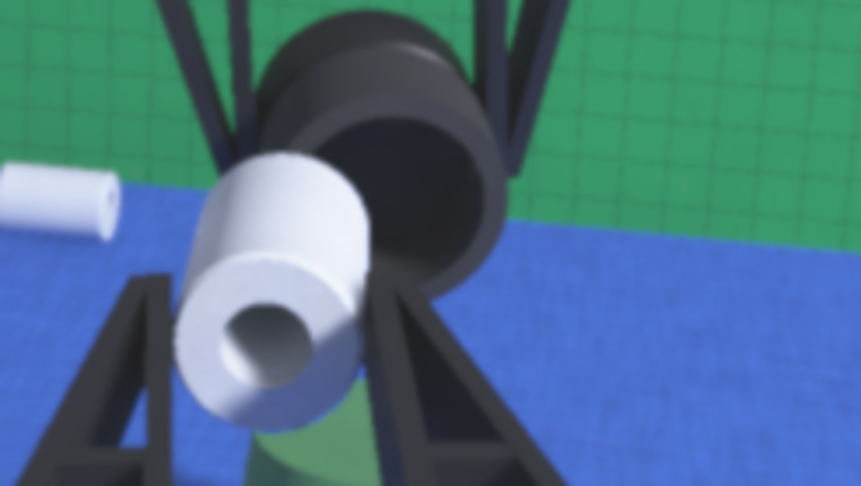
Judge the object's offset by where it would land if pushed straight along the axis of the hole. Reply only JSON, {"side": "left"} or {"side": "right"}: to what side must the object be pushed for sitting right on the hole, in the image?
{"side": "right"}
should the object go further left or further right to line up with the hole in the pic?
further right
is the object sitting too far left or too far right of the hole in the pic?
too far left
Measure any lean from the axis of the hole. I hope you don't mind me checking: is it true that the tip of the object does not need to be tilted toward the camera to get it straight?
No
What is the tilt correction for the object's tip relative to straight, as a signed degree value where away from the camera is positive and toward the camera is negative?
-10°
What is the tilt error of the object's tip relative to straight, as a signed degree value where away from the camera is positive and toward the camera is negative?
+10°
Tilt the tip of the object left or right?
Left
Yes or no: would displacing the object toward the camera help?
No
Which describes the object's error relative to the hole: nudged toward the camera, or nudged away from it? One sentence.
It's nudged toward the camera.
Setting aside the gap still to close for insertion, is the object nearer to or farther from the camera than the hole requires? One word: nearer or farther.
nearer
